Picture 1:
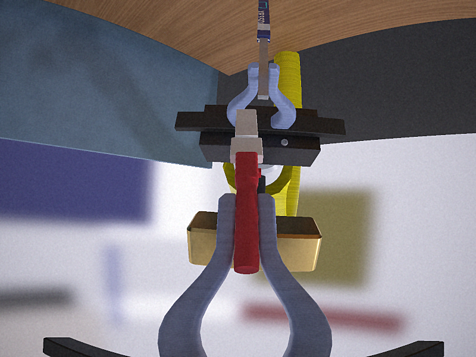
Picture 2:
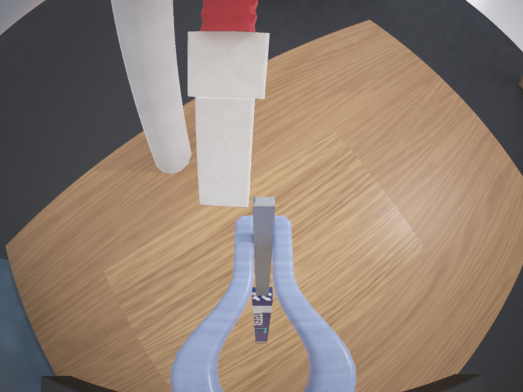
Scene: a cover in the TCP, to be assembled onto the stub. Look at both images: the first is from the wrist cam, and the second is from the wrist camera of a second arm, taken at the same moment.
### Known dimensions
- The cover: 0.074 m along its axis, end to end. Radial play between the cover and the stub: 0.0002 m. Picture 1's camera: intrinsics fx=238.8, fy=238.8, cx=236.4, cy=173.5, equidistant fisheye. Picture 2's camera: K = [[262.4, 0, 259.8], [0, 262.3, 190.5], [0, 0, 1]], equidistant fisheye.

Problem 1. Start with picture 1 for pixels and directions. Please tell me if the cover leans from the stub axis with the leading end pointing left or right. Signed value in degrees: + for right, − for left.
-3
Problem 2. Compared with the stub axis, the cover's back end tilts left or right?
right
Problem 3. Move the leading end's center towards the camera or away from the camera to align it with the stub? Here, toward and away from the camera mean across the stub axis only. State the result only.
towards
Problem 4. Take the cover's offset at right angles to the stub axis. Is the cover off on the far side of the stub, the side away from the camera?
Yes
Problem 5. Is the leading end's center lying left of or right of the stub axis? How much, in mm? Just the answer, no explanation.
8 mm left
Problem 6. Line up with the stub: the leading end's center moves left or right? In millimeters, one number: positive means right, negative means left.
+8
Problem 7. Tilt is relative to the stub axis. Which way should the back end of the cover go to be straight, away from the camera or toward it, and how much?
Away from the camera, 15 degrees.
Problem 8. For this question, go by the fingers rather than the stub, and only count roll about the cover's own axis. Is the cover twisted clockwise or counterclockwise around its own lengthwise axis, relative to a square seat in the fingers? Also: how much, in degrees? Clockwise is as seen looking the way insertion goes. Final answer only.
0 deg
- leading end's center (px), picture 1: (246, 115)
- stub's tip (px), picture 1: (263, 98)
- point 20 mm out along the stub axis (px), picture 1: (262, 130)
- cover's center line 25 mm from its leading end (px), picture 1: (246, 149)
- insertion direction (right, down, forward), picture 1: [0.08, -0.88, 0.48]
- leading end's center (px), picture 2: (225, 197)
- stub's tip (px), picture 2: (263, 199)
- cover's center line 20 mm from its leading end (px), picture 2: (226, 95)
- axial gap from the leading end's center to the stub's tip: 7 mm
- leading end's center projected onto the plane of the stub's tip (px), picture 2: (228, 217)
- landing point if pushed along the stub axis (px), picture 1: (247, 105)
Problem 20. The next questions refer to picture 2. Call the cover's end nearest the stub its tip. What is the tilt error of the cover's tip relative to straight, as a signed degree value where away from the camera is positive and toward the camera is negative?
-14°
